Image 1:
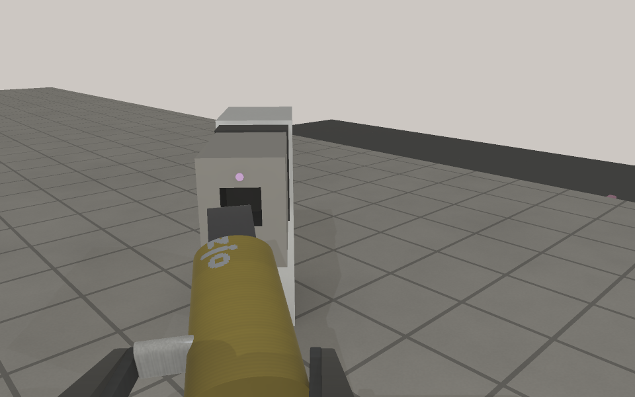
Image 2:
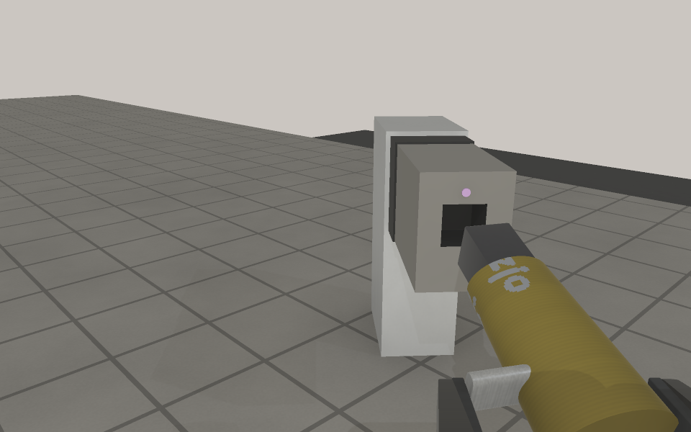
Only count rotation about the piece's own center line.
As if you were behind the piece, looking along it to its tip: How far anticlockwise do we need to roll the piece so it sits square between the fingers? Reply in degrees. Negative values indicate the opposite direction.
2

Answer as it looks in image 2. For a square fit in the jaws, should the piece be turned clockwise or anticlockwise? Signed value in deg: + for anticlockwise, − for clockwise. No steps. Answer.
2

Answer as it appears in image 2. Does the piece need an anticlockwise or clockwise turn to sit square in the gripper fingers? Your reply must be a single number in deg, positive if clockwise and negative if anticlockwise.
-2
